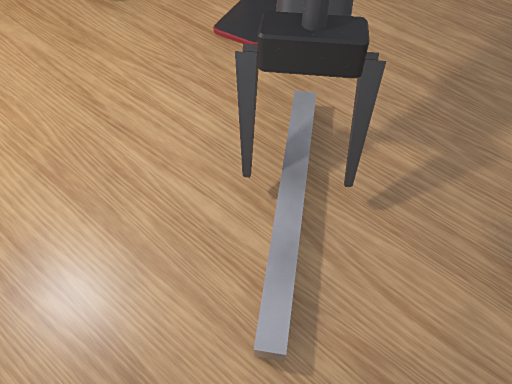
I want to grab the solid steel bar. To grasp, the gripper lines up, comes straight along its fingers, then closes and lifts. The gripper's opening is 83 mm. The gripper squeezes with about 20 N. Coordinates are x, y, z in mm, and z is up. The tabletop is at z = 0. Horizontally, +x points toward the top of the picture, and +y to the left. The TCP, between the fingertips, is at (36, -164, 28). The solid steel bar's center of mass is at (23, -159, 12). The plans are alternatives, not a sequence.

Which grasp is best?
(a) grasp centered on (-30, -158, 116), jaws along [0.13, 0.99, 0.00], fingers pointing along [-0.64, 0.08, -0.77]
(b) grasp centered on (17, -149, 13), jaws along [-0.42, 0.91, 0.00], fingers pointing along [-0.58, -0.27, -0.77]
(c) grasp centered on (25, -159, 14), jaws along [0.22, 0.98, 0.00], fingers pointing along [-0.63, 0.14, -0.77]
(c)

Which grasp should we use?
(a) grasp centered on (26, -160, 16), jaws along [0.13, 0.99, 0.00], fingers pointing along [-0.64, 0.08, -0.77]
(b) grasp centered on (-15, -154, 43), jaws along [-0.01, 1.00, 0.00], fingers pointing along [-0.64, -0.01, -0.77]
(a)

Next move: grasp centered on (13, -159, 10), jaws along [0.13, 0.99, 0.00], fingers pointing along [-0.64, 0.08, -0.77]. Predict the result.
It's held firmly, and lifts cleanly.

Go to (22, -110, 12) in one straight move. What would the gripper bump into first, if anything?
The solid steel bar
